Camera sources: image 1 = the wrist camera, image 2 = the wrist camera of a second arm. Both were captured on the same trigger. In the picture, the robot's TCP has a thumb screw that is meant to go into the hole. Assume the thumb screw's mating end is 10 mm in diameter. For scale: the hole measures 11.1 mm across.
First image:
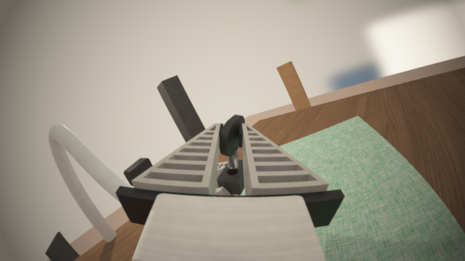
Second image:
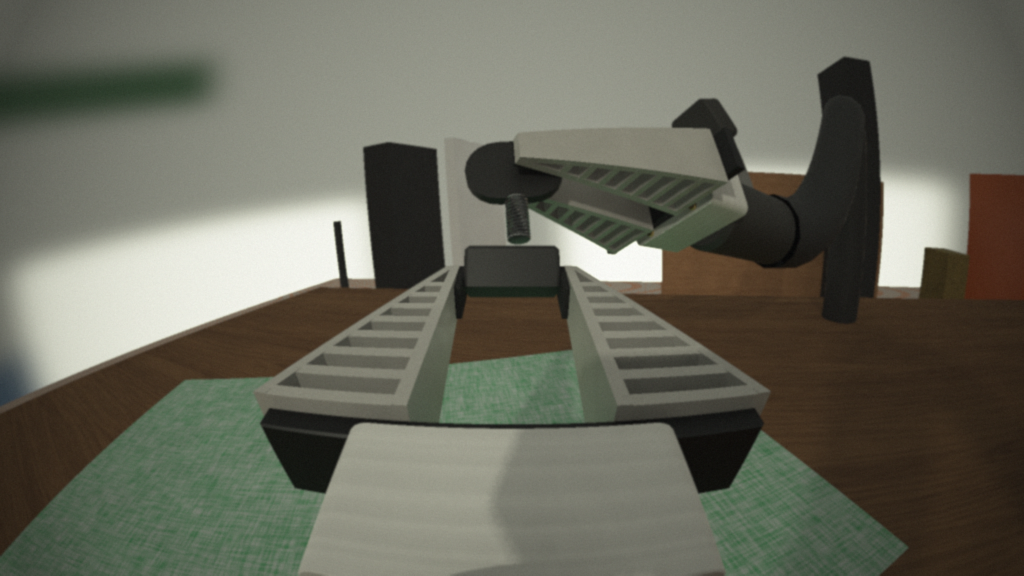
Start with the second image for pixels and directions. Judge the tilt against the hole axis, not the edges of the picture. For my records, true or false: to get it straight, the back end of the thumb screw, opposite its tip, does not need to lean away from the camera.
True
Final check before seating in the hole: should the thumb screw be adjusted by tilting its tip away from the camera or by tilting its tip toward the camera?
It should be adjusted by tilting its tip 6.2° away from the camera.
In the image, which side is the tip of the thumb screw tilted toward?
Right
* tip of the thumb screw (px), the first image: [232, 166]
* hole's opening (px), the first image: [232, 171]
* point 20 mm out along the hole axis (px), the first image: [230, 154]
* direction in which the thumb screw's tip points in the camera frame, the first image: [-0.02, 0.90, 0.43]
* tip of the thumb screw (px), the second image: [519, 239]
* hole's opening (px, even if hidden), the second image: [522, 252]
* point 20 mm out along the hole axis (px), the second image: [522, 206]
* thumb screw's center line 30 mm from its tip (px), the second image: [514, 177]
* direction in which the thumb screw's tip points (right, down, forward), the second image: [0.06, 0.95, -0.31]
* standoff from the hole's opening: 5.6 mm
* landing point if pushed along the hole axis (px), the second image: [519, 253]
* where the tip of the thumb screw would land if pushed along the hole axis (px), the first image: [233, 170]
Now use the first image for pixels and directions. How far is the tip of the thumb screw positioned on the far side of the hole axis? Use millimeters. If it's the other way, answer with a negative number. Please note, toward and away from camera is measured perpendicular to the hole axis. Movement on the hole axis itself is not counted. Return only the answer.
1.0
